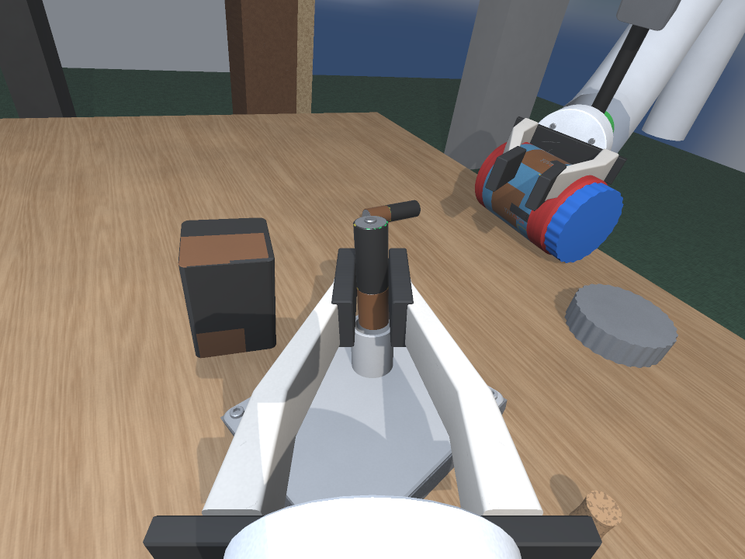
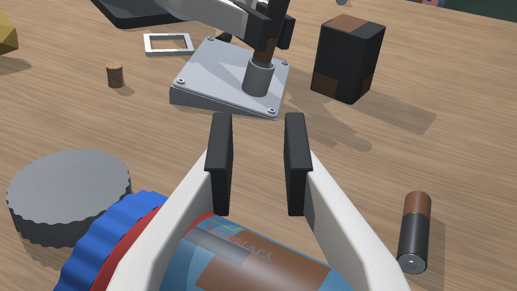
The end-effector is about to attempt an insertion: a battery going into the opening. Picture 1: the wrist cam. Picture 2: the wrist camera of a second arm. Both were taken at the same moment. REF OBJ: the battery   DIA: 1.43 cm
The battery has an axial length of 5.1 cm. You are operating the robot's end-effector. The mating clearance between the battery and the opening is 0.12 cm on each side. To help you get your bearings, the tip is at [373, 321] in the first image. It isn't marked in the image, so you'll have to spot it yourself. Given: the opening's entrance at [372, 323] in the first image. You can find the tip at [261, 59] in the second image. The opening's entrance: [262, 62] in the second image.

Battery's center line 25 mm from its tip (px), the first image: [372, 275]
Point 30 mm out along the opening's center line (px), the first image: [372, 266]
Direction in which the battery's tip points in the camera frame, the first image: [0.03, 0.86, 0.51]
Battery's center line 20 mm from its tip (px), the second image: [269, 34]
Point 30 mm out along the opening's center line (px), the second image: [273, 25]
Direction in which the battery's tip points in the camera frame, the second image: [-0.27, 0.79, 0.55]
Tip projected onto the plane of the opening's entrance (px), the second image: [261, 61]
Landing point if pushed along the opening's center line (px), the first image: [373, 324]
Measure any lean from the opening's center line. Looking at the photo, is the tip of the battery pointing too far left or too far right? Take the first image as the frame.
It's pointing too far right.
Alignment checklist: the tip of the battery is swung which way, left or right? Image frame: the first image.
right
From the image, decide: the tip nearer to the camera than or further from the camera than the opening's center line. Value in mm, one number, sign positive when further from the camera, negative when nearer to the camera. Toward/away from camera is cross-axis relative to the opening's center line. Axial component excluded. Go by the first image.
-1.1
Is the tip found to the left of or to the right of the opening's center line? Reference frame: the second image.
Left
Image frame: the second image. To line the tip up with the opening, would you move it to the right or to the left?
Right
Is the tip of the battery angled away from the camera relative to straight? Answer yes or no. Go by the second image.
no
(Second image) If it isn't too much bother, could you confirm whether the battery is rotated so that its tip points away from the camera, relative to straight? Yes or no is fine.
No
